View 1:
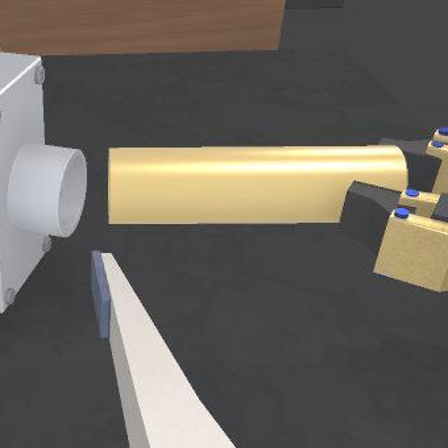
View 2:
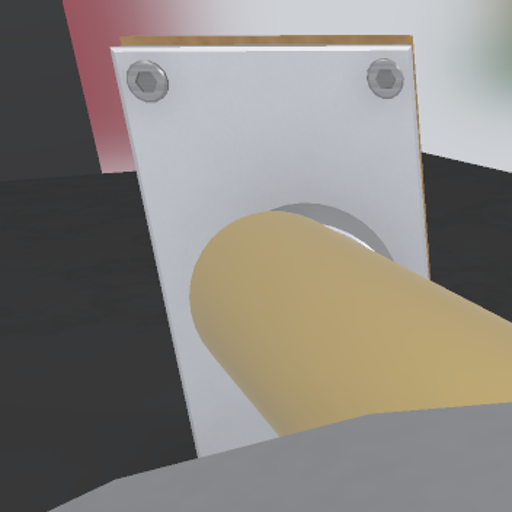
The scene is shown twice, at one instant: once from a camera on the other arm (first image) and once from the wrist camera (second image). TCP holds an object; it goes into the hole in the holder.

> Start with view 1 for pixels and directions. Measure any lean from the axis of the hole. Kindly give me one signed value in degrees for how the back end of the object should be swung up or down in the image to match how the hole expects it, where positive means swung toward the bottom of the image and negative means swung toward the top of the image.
+9.3°

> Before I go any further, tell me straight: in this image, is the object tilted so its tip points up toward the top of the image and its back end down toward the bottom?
No

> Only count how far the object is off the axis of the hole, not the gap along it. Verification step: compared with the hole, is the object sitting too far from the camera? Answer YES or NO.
NO

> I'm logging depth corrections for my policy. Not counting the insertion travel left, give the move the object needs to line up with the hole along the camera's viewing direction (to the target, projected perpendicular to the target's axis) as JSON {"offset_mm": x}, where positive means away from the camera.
{"offset_mm": 7.0}

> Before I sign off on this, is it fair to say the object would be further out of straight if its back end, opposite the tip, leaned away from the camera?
Yes

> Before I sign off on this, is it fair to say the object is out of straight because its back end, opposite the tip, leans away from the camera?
Yes

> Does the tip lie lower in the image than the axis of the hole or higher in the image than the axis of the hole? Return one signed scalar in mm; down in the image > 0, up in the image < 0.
-5.2
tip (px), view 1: [108, 186]
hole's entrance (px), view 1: [73, 194]
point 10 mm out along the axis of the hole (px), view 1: [96, 198]
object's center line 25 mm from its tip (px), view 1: [173, 185]
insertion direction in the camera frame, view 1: [-0.94, -0.20, 0.26]
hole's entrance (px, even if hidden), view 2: [311, 319]
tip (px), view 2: [280, 300]
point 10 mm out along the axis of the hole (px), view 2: [309, 335]
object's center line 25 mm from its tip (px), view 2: [327, 338]
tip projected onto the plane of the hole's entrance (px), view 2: [285, 278]
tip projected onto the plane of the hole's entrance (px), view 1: [69, 180]

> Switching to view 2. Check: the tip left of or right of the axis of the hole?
left

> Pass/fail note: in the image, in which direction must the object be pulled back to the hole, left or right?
Right
